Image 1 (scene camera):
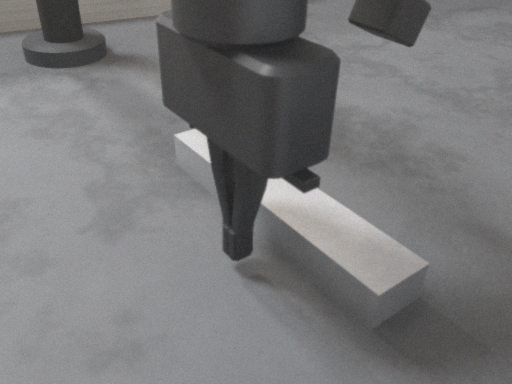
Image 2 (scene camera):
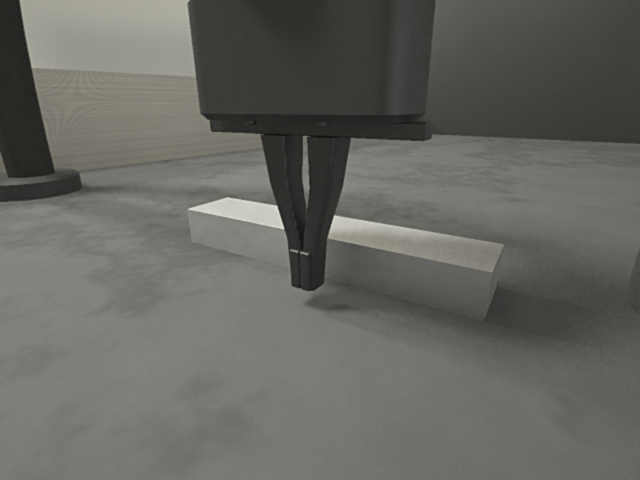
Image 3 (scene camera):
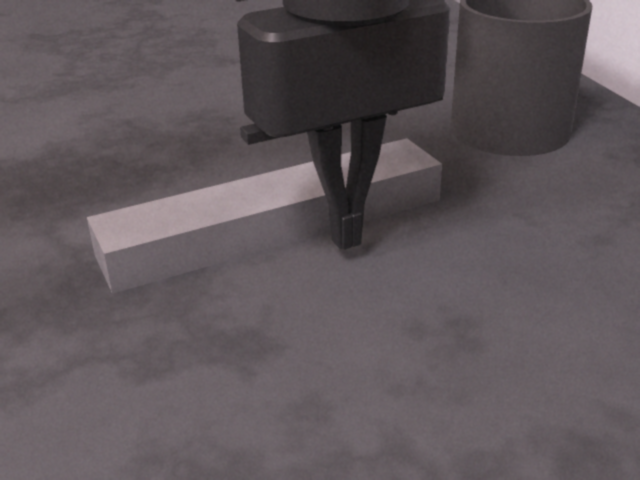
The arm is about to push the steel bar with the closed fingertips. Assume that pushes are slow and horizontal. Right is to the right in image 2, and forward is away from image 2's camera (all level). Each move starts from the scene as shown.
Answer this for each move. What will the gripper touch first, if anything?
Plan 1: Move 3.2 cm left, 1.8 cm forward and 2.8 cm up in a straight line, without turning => Nothing
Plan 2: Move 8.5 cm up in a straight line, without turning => Nothing
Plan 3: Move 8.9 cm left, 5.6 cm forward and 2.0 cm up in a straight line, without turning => Nothing
